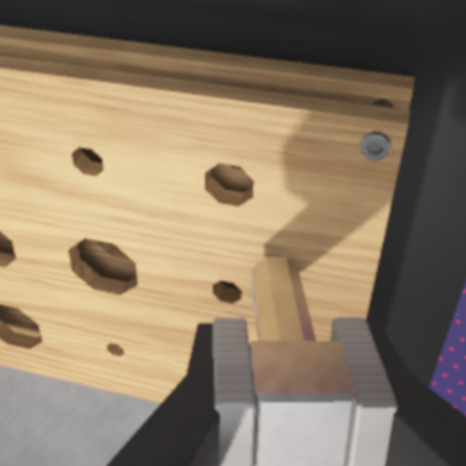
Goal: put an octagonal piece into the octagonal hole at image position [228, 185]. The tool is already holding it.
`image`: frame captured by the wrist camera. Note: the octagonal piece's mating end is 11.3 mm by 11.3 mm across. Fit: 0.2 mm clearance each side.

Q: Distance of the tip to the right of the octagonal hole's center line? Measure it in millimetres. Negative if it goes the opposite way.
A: 17.3
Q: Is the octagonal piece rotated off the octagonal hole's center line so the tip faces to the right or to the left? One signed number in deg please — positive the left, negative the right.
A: 12
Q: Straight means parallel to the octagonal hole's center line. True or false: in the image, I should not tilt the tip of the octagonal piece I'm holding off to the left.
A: True
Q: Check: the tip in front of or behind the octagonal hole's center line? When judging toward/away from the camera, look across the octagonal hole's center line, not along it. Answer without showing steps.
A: behind
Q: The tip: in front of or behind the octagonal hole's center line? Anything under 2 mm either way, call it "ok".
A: behind
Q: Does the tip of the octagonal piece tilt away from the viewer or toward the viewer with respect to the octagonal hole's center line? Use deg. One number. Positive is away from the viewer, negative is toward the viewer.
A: 18
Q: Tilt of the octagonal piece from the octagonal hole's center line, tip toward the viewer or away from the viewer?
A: away
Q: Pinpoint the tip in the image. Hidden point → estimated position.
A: (274, 275)
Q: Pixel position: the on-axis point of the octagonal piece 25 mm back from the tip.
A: (285, 334)
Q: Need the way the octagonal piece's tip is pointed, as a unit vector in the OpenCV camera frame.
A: [0.00, -0.47, 0.88]
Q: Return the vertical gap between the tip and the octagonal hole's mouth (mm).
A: 3.8
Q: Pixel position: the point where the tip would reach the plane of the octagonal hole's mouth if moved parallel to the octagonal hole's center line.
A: (277, 264)
